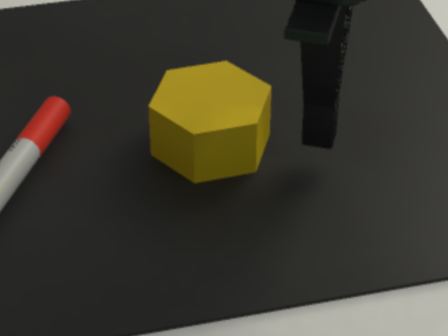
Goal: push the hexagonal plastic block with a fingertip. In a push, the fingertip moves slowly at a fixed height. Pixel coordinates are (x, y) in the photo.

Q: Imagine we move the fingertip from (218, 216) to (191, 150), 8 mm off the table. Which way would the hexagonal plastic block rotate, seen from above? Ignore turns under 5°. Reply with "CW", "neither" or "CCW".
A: CW
